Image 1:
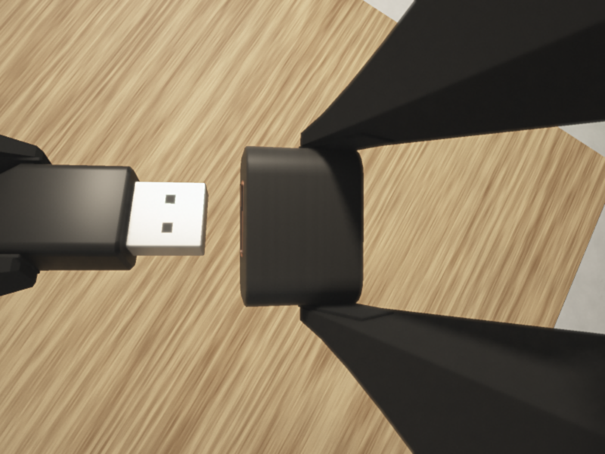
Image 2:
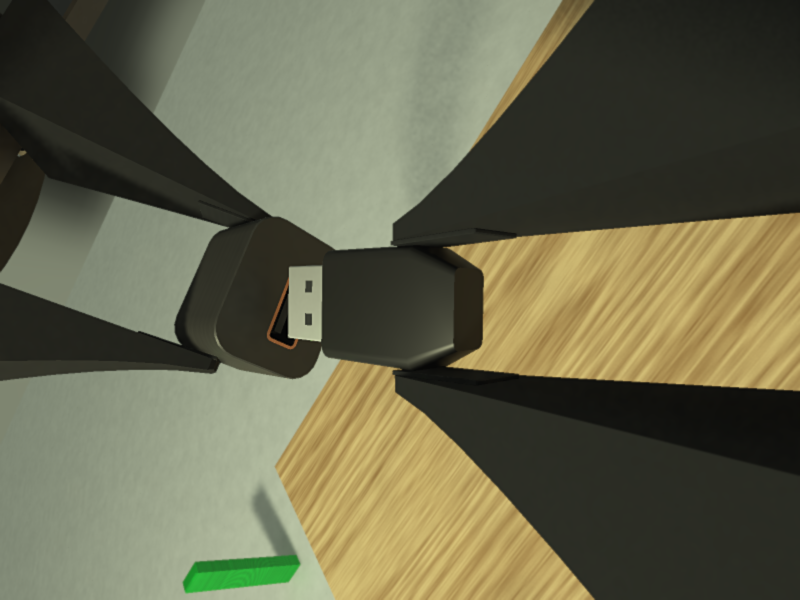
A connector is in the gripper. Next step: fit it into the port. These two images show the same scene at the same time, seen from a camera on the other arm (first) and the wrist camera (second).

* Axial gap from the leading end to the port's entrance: 0.0064 m
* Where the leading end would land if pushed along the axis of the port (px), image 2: [280, 302]
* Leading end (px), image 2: [298, 301]

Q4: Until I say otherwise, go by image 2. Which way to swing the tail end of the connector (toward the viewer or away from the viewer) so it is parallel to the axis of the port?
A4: Toward
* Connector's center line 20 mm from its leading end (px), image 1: [84, 218]
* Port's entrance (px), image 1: [242, 218]
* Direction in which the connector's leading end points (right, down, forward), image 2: [-0.73, -0.02, 0.69]

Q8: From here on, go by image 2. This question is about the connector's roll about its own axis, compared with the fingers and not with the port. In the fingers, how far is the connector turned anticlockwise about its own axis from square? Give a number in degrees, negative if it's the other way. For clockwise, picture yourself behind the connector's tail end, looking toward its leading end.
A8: 0

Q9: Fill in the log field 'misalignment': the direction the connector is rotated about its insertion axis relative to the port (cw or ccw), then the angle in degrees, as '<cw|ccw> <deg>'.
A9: ccw 24

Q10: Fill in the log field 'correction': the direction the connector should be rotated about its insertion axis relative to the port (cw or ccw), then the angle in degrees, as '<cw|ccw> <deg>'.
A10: cw 24
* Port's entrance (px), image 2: [292, 309]
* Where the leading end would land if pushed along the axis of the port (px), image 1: [242, 219]
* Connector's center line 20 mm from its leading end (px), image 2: [381, 305]
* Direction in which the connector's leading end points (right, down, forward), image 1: [0.99, 0.01, 0.10]
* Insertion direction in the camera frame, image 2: [-0.66, 0.02, 0.75]
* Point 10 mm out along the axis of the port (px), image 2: [323, 309]

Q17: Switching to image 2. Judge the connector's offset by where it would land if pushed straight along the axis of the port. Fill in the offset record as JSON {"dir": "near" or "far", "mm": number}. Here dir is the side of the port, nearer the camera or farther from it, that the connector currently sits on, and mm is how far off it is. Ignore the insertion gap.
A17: {"dir": "near", "mm": 2.6}

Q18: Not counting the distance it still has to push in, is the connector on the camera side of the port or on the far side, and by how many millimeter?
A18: On the camera side, 2.6 mm.
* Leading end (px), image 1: [205, 219]

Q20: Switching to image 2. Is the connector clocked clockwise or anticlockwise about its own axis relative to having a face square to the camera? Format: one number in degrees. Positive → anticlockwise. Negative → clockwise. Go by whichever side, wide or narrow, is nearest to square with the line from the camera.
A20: 2

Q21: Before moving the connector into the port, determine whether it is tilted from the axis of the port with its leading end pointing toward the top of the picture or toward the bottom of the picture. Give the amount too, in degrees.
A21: Up, 3°

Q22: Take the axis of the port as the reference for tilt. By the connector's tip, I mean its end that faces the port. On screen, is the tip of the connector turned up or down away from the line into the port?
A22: up
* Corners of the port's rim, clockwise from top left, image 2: [293, 272], [315, 284], [292, 347], [268, 336]
